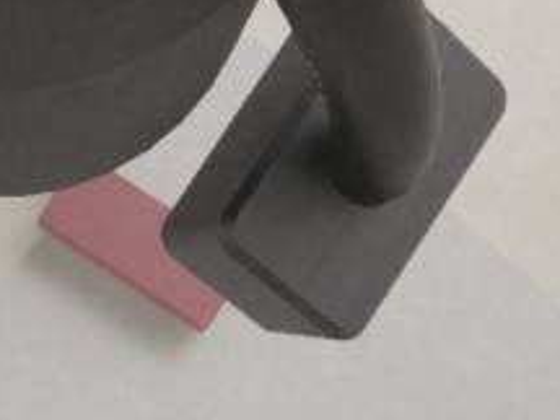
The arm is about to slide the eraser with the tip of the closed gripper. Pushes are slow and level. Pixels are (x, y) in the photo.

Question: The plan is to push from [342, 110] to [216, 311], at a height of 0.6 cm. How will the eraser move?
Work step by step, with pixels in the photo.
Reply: In the photo, it goes mostly down.
The center of mass is at [142, 243].
The push's line passes right of the center of mass.
Pushing down, right of the center of mass, turns it clockwise.
Answer: It slides, and turns clockwise by about 30° (seen from above).
